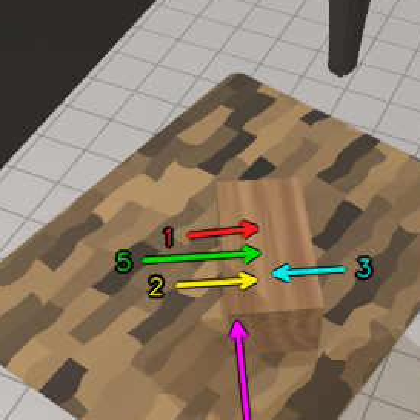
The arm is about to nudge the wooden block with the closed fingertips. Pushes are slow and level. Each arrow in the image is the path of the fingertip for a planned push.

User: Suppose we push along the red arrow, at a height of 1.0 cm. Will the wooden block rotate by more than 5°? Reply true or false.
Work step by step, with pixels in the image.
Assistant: The push goes from [189, 235] to [255, 228].
In the image, it goes mostly right.
The center of mass is at [266, 263]. Projected to the push's height, it's at [265, 273].
The push's line passes above the center of mass.
Pushing right, above the center of mass, turns it clockwise.
Answer: true
